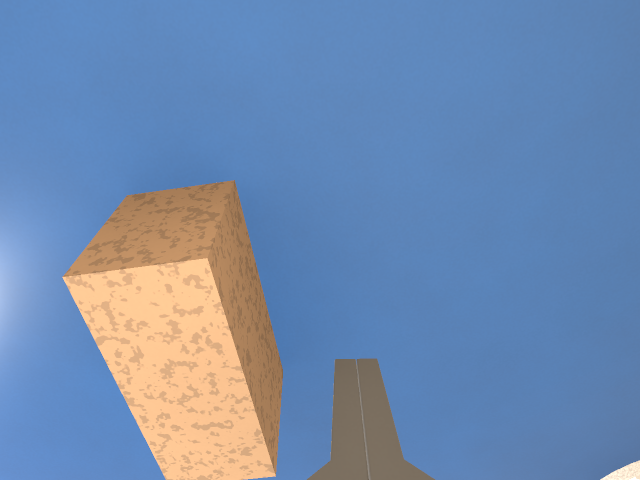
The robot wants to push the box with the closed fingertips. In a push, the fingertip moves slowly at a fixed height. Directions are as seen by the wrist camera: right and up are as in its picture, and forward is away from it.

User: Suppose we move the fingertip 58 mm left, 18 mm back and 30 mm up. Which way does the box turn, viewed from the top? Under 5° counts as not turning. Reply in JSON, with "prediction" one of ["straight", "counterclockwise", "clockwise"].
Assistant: {"prediction": "counterclockwise"}
